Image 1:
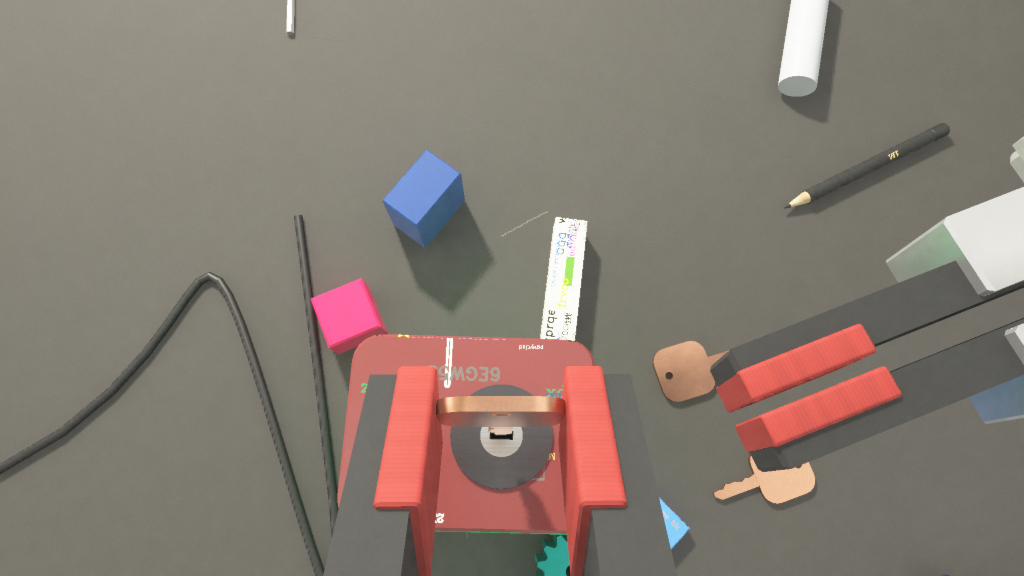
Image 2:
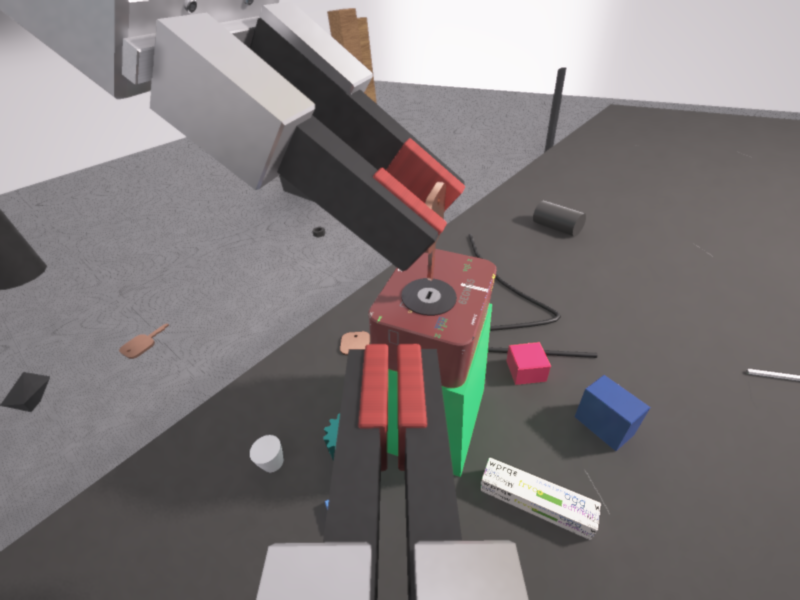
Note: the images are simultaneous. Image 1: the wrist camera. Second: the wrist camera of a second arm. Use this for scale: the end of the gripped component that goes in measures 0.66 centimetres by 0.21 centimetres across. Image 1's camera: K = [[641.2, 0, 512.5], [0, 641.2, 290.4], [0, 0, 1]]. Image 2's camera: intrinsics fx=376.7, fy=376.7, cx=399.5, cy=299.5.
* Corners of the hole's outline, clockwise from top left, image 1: (489, 430), (513, 431), (513, 439), (489, 439)
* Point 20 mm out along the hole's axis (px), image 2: (431, 266)
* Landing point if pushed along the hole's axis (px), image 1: (499, 435)
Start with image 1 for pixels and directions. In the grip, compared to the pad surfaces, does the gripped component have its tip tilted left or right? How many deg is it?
Left, 0.5°
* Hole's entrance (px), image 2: (429, 295)
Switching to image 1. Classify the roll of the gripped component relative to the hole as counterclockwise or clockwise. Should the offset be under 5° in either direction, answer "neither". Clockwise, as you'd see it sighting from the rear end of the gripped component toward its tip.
neither
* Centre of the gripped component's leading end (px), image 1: (499, 430)
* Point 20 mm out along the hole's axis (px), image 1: (501, 426)
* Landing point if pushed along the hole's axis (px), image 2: (429, 294)
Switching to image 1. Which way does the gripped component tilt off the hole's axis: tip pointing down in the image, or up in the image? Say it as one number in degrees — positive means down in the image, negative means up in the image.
-0.4
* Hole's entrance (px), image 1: (501, 435)
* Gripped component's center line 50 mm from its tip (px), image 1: (501, 404)
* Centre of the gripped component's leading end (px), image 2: (430, 279)
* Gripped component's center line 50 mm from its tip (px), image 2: (435, 191)
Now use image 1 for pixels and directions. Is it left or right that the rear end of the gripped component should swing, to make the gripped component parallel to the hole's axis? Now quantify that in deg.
Left, 0.4°
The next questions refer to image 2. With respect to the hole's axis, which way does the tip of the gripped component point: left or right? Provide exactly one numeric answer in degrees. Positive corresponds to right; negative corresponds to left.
+0.5
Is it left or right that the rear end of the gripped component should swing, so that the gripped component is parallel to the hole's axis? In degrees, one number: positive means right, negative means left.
+0.5
